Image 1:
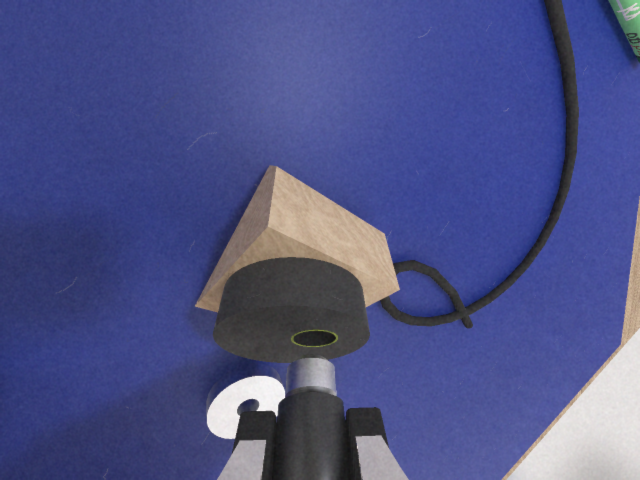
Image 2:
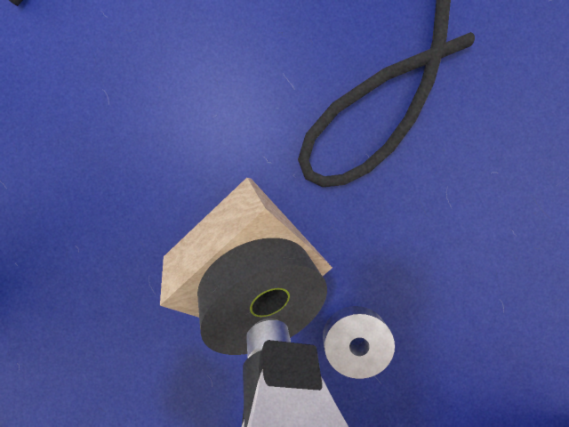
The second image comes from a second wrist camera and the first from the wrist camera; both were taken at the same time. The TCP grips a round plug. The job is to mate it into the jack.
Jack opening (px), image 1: (314, 338)
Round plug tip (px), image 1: (310, 362)
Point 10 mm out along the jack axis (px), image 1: (315, 365)
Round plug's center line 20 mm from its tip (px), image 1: (311, 427)
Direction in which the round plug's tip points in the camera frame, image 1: [-0.03, -0.62, 0.78]
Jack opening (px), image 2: (270, 302)
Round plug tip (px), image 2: (266, 327)
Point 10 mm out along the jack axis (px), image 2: (277, 322)
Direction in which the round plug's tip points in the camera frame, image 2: [-0.20, -0.51, 0.84]
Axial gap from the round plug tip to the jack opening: 10.2 mm
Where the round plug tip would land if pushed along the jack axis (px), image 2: (259, 306)
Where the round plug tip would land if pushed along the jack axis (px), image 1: (310, 334)
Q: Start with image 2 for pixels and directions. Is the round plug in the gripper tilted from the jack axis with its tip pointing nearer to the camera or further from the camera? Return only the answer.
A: Further
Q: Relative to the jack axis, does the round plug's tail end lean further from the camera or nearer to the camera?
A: Nearer
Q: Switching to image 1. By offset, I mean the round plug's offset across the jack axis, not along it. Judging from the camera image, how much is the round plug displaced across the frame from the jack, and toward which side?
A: 1.6 mm toward the left
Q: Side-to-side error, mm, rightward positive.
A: -1.6 mm
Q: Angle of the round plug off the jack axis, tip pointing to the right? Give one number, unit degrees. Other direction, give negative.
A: 0
